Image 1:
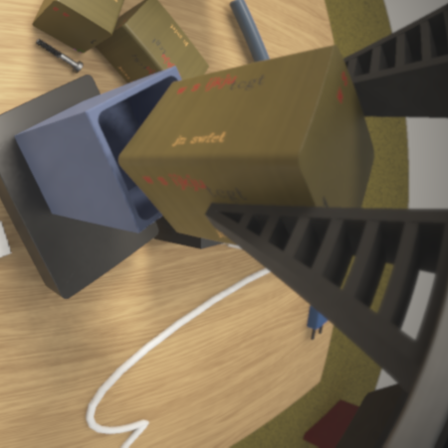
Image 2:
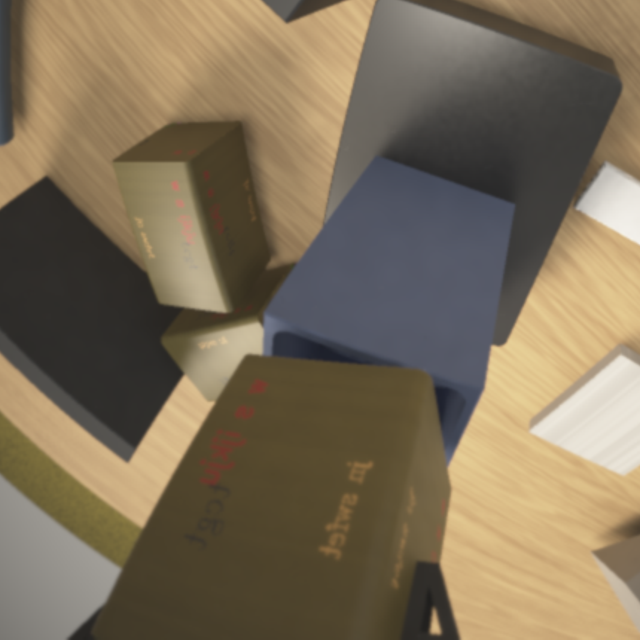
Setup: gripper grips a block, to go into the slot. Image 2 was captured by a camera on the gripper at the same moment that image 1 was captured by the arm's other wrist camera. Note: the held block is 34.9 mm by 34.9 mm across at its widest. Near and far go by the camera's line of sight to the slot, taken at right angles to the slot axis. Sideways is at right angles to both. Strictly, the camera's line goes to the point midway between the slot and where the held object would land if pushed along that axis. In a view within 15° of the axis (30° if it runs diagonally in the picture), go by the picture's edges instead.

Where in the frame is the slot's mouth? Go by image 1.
(161,144)

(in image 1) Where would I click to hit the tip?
(179,157)

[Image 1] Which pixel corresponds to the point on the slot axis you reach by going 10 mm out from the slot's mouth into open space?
(182,142)

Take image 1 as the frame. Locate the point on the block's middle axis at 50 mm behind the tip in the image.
(327,156)

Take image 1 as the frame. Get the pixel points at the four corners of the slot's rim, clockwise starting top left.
(94,114), (175,72), (213,169), (142,224)

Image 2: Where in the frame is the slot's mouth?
(356,421)

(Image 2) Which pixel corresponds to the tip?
(350,432)

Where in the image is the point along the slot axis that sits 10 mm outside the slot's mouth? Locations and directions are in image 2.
(342,461)

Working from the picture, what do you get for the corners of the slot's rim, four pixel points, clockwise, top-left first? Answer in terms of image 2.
(273,325), (470,394), (426,493), (268,439)

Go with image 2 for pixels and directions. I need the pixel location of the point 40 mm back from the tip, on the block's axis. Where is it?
(285,629)

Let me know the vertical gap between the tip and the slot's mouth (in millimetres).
6.4 mm

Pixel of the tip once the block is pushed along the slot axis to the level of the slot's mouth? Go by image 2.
(359,407)

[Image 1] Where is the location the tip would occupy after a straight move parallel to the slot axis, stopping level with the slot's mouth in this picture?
(166,158)

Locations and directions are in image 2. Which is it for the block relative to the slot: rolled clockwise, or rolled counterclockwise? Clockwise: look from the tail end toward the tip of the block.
counterclockwise

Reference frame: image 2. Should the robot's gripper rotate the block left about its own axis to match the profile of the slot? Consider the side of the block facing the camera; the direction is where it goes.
no

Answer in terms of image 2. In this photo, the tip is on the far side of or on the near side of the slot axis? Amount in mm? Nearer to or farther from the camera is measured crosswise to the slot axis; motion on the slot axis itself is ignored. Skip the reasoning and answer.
near side, 4.8 mm

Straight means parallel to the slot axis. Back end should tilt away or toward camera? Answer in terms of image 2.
away
